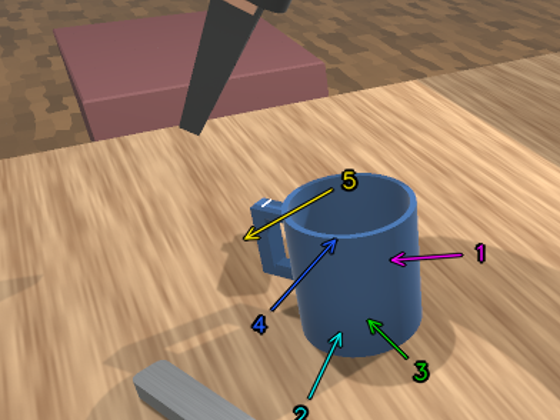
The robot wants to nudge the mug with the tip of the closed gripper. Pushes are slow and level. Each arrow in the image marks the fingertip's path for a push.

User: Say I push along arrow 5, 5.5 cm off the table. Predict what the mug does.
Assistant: It slides, and turns counterclockwise by about 25° (seen from above).
